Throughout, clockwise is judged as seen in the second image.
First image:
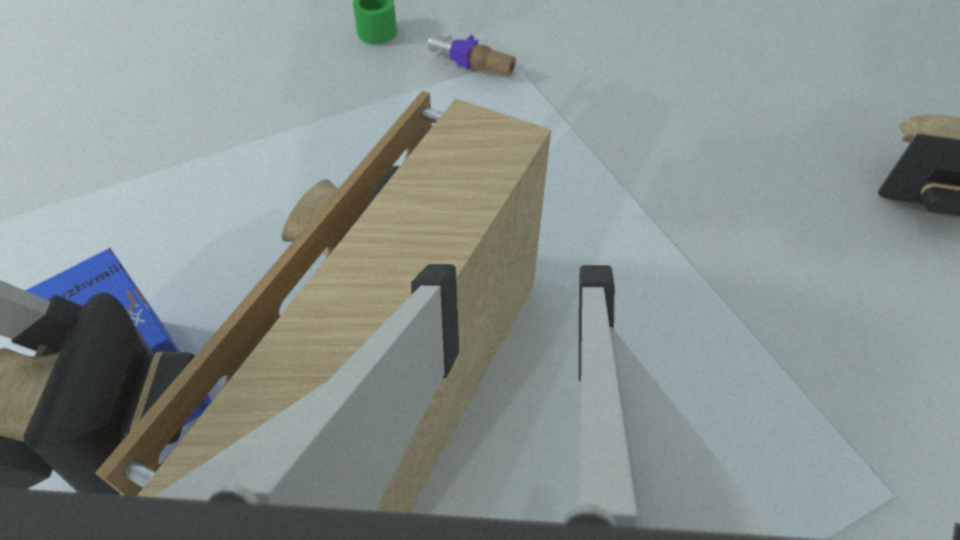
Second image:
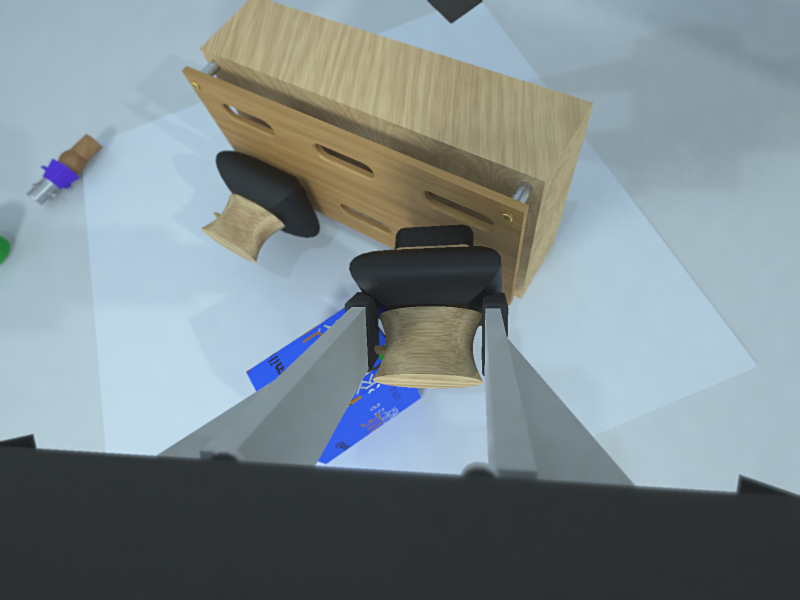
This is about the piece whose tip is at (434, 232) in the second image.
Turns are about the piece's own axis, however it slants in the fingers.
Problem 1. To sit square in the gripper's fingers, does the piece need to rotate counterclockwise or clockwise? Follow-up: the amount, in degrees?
4° clockwise
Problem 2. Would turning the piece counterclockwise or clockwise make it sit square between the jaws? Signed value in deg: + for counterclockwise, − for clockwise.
-4
